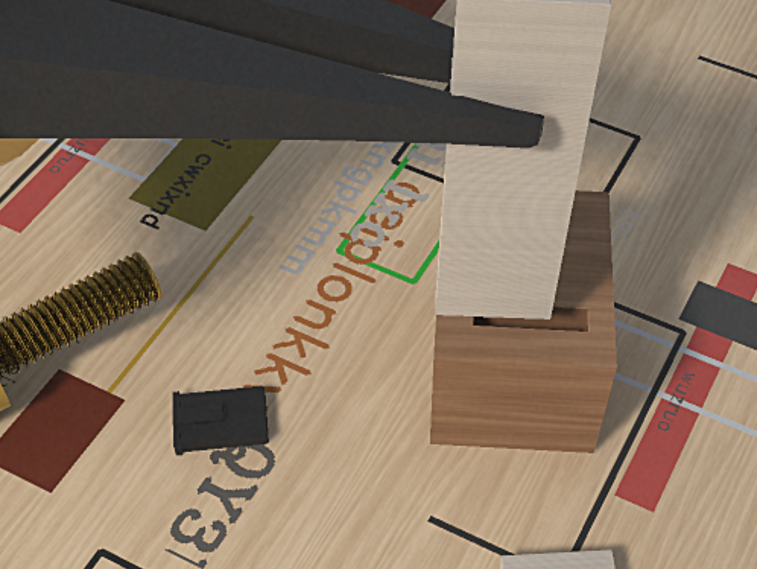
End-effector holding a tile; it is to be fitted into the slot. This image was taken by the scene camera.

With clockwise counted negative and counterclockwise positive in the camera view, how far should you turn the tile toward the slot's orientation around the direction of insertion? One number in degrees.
-2°

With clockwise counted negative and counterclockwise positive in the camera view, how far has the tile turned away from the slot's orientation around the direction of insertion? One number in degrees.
+2°

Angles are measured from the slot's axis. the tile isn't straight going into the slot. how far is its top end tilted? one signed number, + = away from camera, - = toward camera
+3°

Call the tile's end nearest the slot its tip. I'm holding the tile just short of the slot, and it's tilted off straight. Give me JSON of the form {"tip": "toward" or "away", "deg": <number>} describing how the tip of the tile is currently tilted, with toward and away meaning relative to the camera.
{"tip": "toward", "deg": 3}

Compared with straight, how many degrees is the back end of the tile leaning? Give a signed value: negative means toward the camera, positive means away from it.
+3°

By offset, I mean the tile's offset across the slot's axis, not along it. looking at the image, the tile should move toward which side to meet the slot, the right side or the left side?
the right side

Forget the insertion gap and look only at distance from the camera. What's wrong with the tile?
Too close to the camera.

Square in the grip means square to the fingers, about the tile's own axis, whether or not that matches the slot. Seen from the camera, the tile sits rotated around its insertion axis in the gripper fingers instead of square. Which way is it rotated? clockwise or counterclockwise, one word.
counterclockwise

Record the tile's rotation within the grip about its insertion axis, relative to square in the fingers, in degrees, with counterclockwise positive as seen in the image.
+16°

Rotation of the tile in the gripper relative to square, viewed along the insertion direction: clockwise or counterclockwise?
Counterclockwise
